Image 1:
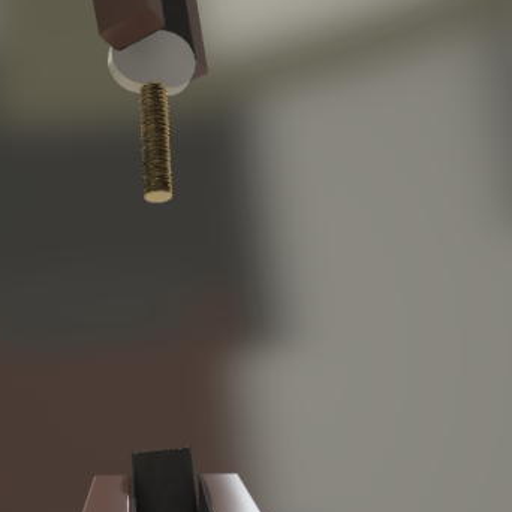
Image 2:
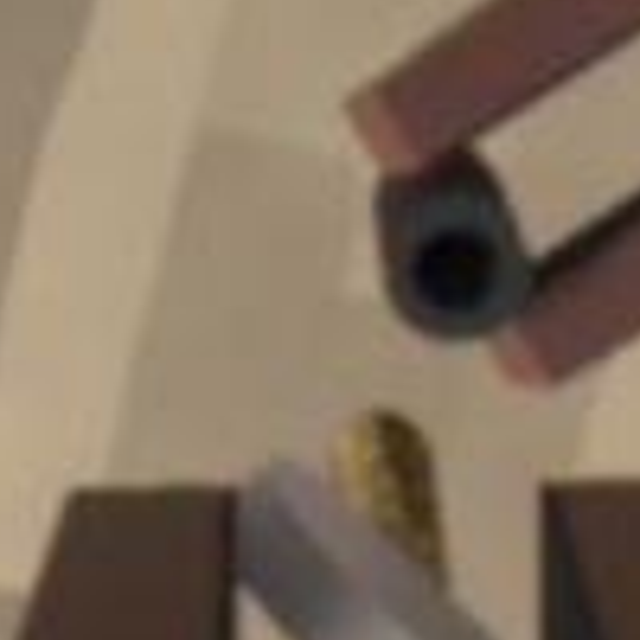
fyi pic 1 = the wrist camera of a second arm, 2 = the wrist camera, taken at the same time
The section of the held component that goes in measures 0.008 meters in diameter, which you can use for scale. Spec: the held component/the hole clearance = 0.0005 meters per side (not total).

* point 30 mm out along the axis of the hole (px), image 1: (148, 330)

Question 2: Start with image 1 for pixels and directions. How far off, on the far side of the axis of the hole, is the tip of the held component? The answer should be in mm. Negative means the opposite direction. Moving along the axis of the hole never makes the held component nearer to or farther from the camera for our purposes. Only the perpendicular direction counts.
7.6

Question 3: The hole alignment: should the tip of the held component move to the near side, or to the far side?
near side
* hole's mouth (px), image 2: (456, 270)
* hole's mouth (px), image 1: (160, 450)
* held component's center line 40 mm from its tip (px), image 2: (390, 633)
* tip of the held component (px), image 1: (158, 197)
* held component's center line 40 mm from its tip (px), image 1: (151, 61)

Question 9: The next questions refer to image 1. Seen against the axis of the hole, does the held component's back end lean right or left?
right

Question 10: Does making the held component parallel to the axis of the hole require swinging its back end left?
yes
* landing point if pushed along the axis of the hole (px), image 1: (185, 447)
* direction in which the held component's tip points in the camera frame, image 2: [0.01, -0.08, 1.00]
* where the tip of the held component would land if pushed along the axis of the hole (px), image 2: (357, 250)

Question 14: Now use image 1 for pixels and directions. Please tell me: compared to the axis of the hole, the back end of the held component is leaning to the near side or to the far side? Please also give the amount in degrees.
near side, 1°
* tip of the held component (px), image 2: (379, 461)
